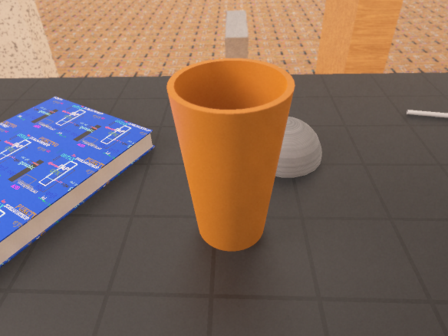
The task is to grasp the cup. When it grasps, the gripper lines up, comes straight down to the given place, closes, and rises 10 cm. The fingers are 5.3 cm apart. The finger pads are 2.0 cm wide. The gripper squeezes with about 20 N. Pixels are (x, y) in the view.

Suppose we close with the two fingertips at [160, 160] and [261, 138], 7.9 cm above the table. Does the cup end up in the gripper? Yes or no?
No
